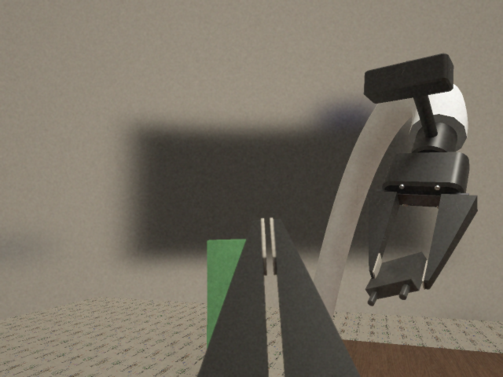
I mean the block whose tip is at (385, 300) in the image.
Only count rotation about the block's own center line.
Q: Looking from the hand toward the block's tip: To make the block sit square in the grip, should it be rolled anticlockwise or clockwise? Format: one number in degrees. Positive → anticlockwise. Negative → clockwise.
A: +28
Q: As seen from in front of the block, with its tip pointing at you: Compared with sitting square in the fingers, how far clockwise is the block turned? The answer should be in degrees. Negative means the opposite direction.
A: -28
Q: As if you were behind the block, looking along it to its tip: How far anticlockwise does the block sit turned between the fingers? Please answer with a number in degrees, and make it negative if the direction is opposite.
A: -28
